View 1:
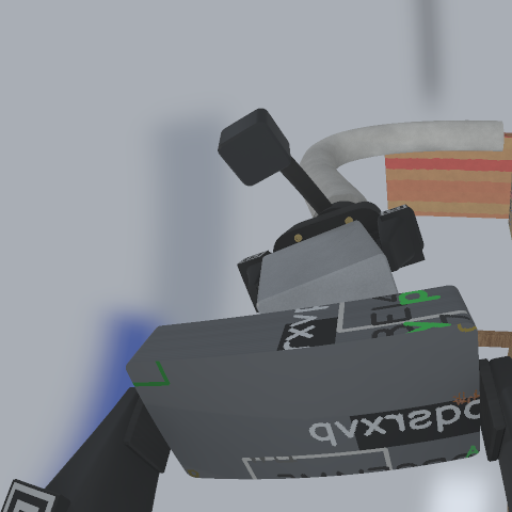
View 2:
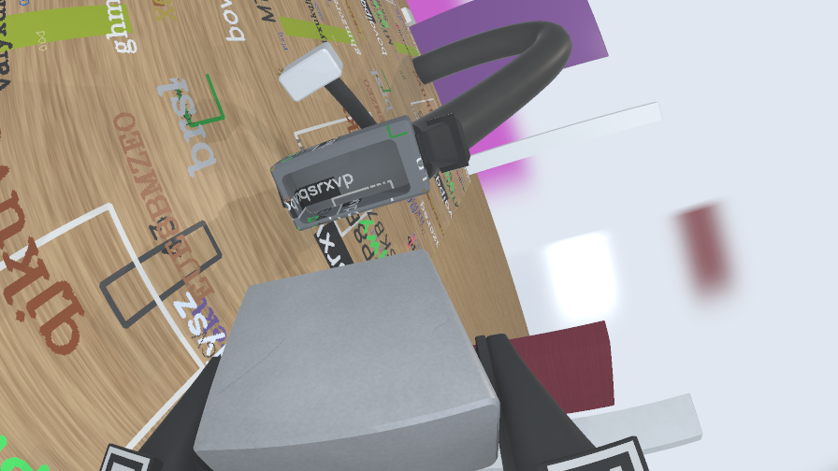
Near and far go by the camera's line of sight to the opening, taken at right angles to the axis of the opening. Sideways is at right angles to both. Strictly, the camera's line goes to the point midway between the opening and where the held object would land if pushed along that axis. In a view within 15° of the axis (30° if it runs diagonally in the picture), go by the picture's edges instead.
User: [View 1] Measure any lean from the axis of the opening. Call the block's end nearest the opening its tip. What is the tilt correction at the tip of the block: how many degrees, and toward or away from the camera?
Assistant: 4° away from the camera

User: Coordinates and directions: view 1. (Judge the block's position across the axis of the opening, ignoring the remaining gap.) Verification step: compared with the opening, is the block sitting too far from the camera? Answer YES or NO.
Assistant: YES

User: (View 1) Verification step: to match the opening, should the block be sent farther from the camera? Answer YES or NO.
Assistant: NO

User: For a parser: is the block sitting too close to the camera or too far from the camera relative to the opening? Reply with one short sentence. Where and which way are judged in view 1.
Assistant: It is too far from the camera.

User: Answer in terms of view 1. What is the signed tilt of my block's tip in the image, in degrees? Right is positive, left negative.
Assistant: 11°
